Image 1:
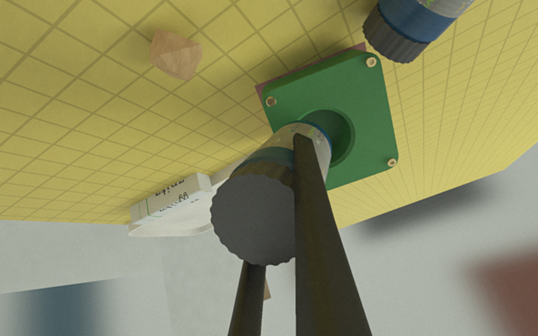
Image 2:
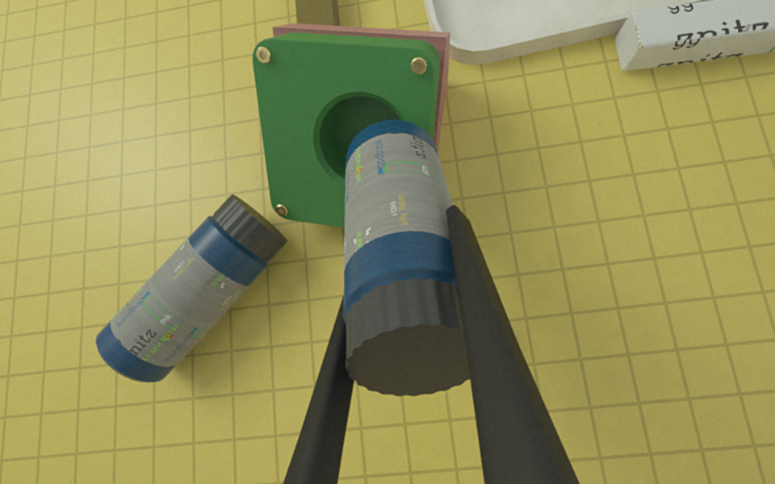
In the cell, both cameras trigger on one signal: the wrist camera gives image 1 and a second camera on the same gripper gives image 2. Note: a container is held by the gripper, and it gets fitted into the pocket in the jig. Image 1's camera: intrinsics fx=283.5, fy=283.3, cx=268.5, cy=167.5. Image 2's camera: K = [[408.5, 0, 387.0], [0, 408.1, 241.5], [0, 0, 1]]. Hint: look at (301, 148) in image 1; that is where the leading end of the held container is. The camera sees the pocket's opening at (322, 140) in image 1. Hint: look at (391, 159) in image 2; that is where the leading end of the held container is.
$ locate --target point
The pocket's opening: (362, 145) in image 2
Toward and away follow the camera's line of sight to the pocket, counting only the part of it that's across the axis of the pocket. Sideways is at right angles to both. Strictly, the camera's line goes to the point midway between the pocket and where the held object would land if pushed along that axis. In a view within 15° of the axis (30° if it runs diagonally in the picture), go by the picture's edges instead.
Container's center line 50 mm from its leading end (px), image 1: (282, 181)
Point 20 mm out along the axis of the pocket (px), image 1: (330, 153)
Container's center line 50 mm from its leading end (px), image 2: (403, 256)
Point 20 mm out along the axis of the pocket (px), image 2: (348, 163)
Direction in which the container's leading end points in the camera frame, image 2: [-0.06, -0.70, 0.71]
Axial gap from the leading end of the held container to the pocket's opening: 6.0 mm
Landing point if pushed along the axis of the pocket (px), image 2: (394, 153)
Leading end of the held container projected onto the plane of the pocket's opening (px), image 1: (300, 144)

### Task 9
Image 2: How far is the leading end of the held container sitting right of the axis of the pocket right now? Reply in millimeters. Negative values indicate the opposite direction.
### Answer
12.8

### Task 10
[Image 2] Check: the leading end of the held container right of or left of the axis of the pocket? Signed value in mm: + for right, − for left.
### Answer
12.8

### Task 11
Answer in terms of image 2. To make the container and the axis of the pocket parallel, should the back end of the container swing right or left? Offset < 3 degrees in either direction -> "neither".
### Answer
Left

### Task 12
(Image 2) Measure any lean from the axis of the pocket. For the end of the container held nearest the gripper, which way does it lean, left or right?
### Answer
right

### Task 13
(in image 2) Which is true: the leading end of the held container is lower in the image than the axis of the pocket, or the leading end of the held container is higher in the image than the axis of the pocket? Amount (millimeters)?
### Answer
Lower, 2.5 mm

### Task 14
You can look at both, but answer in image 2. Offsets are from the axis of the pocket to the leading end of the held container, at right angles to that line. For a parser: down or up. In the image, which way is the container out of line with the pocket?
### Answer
down

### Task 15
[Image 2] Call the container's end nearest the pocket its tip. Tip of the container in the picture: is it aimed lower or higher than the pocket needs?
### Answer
higher

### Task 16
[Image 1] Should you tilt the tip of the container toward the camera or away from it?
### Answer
toward
